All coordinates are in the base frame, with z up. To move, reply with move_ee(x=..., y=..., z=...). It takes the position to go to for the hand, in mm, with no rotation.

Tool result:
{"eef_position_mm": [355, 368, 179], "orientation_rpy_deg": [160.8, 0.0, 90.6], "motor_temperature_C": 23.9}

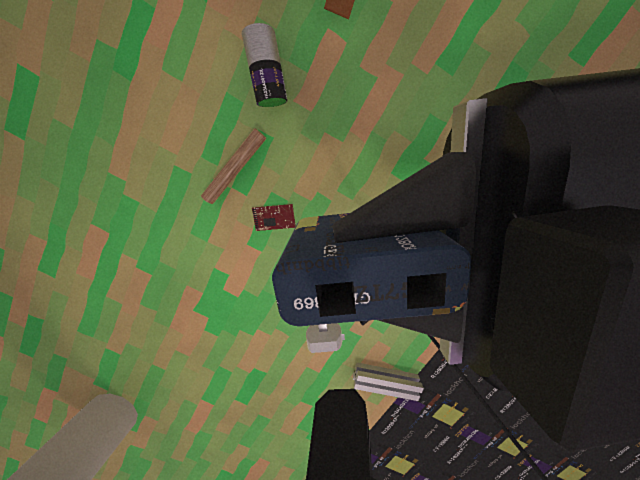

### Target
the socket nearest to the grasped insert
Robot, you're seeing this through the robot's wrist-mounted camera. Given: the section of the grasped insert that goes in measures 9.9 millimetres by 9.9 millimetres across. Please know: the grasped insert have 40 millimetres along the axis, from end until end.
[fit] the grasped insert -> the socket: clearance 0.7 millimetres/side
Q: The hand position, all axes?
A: [355, 368, 179]
